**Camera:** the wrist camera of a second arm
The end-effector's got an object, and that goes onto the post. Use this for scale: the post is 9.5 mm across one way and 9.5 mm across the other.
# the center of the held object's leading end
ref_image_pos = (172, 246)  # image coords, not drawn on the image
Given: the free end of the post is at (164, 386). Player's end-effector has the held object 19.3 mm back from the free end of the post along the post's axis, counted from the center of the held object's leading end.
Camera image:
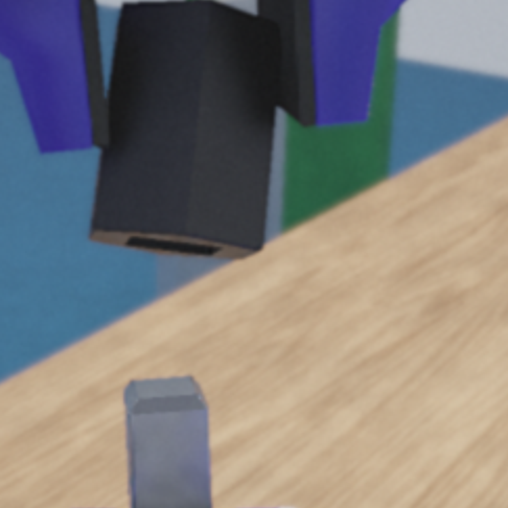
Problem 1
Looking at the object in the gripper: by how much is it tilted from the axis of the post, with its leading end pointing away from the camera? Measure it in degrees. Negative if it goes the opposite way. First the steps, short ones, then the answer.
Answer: If it were straight, the object would be seen about 78° from end-on
It's seen about 97° from end-on
Its tail end leans 97 - 78 = 19° away from the camera, so its leading end points toward the camera
Answer: -19
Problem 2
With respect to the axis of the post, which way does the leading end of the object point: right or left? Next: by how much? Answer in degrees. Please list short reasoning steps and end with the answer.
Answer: Leading end at (172, 246)
20 mm back along its center line: (192, 69)
If it were straight, that would be at (165, 61)
The difference has a component of 28.1 px right
At about 9.14 px/mm, that's 28.1 / 9.14 = 3.1 mm
Its tail end leans asin(3.1 / 20) = 9° that way, so its leading end points left
Answer: left, 9 deg
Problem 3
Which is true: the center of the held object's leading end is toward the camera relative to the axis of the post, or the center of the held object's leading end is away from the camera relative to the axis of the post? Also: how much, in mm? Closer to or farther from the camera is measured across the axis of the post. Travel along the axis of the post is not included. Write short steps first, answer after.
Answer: Leading end at (172, 246), post at (164, 386)
Gap along the axis ≈ 19.3 mm
Pushed straight on, it lands at (179, 419)
Its miss has a component of 33.5 px toward the camera
Scale that way ≈ 3.12 px/mm
Offset = 33.5 / 3.12 = 10.7 mm
Answer: toward, 10.7 mm
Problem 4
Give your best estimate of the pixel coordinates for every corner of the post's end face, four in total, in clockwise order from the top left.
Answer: (129, 378), (192, 373), (201, 395), (134, 400)
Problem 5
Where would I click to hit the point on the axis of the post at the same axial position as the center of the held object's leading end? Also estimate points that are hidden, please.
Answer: (157, 227)
